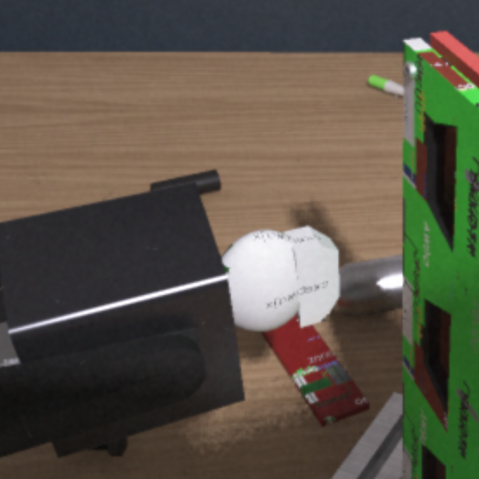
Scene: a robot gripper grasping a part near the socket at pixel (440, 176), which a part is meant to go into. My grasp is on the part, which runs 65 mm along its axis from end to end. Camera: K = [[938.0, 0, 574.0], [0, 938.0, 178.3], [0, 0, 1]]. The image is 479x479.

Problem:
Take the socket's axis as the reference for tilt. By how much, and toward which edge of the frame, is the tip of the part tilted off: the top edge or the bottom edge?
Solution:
2° toward the top edge

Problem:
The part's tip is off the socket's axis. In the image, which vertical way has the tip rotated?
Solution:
Up
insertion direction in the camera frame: [0.85, -0.18, 0.49]
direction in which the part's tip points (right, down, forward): [0.87, -0.22, 0.44]

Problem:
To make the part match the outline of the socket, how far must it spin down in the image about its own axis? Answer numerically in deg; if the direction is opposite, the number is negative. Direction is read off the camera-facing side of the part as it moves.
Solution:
-13

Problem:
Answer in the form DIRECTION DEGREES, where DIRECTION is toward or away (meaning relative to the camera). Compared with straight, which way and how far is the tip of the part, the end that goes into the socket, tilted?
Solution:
toward 3

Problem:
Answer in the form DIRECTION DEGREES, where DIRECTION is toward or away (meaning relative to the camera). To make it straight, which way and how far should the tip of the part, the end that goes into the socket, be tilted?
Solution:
away 3
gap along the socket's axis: 22.9 mm

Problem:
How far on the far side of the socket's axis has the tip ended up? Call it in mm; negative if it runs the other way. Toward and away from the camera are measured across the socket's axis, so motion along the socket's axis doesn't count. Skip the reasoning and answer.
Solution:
21.0

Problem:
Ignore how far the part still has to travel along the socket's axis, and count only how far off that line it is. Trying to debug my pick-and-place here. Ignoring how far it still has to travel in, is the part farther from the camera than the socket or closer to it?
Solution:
Farther
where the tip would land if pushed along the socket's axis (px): (423, 243)
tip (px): (334, 263)
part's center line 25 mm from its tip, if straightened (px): (226, 288)
